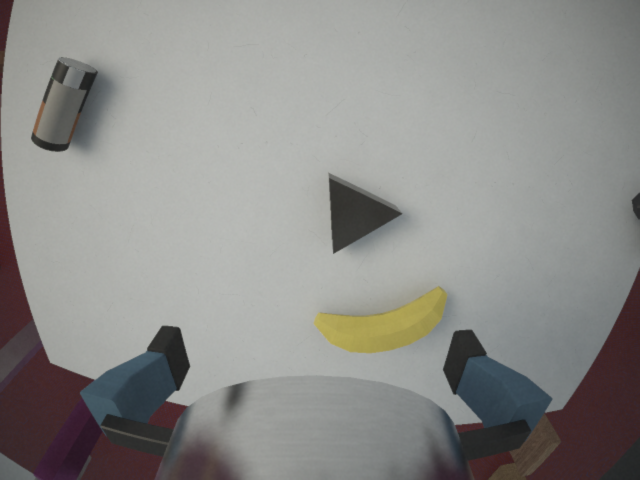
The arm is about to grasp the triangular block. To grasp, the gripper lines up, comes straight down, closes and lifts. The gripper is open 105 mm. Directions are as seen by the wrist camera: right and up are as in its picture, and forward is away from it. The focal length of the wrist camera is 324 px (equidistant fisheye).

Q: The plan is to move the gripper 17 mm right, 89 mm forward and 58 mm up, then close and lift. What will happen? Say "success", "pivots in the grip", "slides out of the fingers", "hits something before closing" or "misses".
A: success

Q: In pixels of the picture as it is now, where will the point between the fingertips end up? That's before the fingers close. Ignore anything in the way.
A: (344, 217)

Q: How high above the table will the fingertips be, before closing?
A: 5 mm
